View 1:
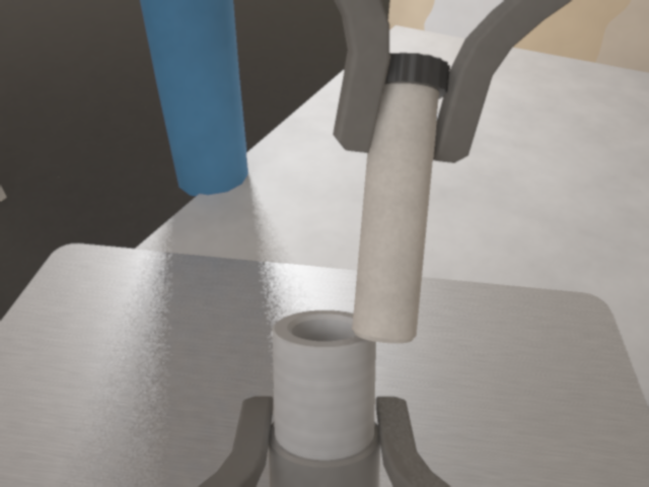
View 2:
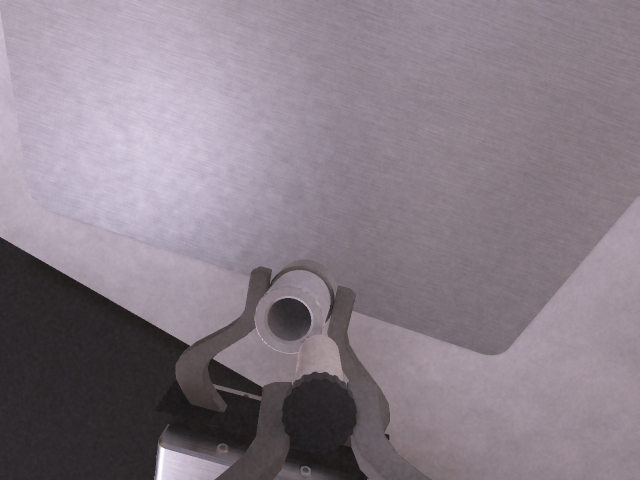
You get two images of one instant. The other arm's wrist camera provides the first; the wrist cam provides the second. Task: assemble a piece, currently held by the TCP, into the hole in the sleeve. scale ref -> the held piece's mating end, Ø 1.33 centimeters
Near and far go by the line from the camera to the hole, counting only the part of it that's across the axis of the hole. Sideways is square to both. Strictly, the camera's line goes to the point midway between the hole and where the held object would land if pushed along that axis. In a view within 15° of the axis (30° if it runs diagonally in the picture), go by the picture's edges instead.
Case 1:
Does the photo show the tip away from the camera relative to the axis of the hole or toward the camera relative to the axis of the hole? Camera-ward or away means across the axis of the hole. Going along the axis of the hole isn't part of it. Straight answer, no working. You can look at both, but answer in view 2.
away

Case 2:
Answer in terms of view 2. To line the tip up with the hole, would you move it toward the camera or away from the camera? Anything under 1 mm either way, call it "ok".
toward

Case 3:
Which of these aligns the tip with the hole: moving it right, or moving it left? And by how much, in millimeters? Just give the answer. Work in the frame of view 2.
13.4 mm left

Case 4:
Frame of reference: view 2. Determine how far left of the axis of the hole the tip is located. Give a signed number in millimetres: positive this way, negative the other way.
-13.4

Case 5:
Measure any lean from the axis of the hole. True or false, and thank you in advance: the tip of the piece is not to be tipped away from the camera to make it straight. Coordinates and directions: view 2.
True

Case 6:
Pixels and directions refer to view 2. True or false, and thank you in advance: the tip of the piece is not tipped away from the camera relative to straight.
False

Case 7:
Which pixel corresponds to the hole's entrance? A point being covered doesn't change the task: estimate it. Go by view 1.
(324, 326)

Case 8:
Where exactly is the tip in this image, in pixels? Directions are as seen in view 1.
(383, 335)

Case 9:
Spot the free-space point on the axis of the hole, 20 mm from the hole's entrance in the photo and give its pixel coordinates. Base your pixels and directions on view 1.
(324, 238)

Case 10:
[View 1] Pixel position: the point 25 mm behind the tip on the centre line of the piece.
(394, 215)

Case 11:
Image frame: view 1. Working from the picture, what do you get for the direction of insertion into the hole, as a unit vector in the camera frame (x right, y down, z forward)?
[0.00, 0.98, 0.21]

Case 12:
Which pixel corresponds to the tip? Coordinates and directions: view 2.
(318, 354)

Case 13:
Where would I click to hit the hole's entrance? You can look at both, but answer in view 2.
(288, 320)

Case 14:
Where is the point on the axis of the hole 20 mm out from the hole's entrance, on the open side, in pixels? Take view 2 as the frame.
(276, 341)

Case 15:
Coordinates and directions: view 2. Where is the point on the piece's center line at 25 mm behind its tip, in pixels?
(319, 376)

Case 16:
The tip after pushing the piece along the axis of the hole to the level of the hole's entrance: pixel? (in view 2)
(319, 352)

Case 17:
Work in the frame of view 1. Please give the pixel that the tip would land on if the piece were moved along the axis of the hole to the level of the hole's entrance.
(383, 341)
